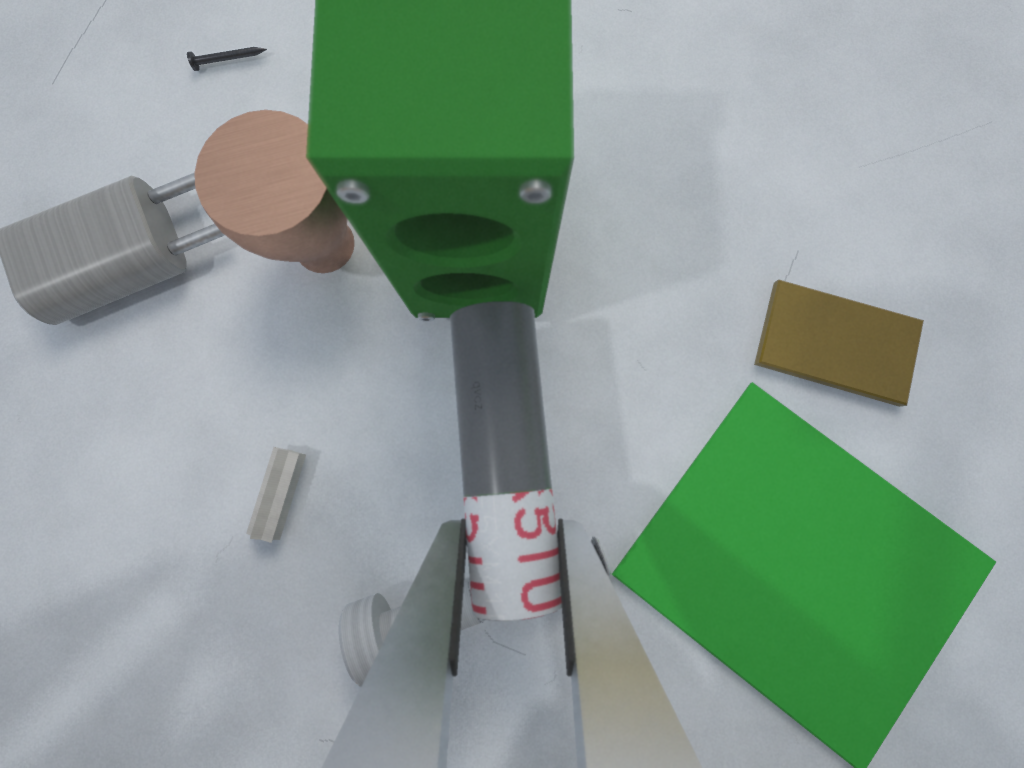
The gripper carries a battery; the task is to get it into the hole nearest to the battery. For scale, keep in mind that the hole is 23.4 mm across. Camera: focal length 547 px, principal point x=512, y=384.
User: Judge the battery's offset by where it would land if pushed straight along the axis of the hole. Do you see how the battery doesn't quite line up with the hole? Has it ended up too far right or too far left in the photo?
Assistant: It's ended up too far right.

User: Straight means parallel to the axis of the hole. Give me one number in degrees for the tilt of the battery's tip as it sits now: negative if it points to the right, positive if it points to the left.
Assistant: +5°

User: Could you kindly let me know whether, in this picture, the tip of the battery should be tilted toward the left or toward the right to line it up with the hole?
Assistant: The tip should be tilted toward the right.

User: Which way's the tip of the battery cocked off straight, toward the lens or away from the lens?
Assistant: Away
